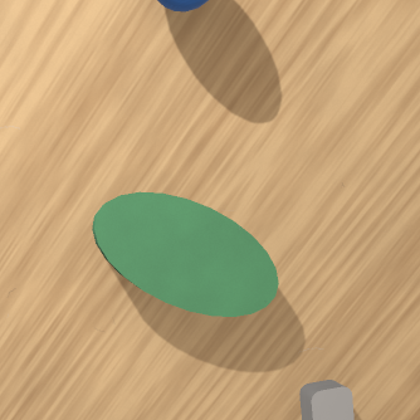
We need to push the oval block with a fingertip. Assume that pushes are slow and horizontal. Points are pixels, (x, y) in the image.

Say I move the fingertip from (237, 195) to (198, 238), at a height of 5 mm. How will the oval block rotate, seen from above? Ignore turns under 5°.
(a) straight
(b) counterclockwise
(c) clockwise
a
